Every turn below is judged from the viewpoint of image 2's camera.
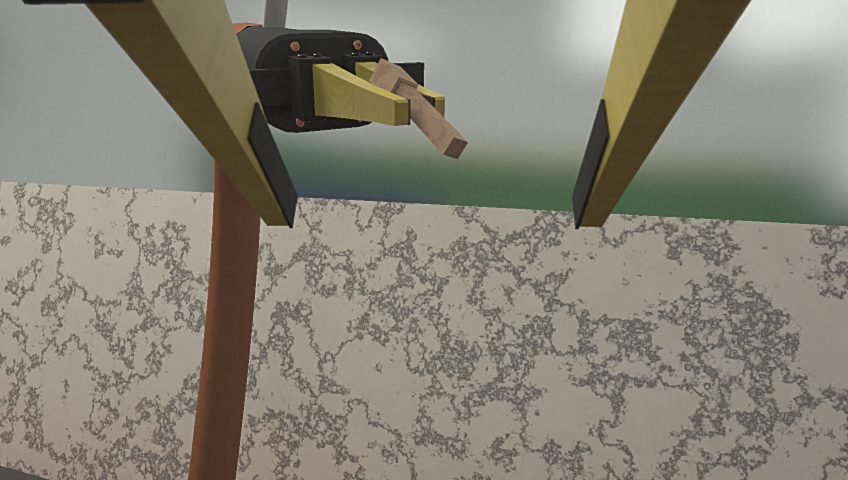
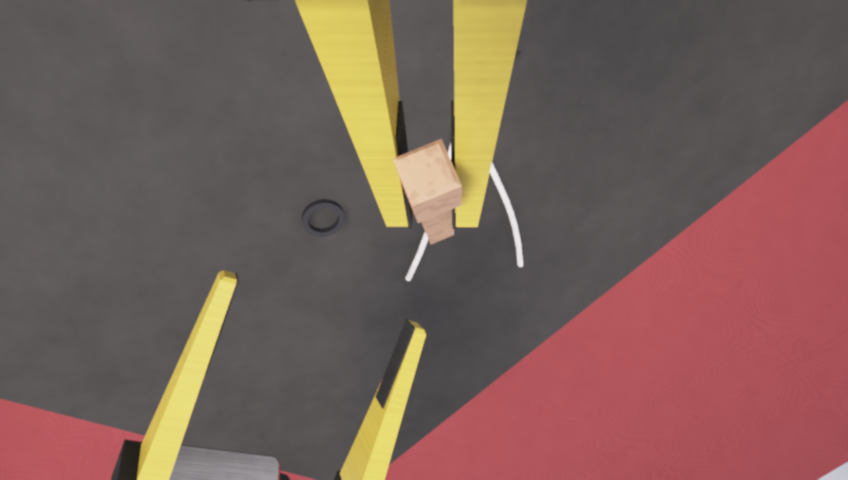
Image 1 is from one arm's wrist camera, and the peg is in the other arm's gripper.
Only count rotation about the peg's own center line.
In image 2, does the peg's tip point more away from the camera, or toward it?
away

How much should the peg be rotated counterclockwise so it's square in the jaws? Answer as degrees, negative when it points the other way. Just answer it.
-23

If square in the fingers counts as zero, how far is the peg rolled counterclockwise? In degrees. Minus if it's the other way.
+23
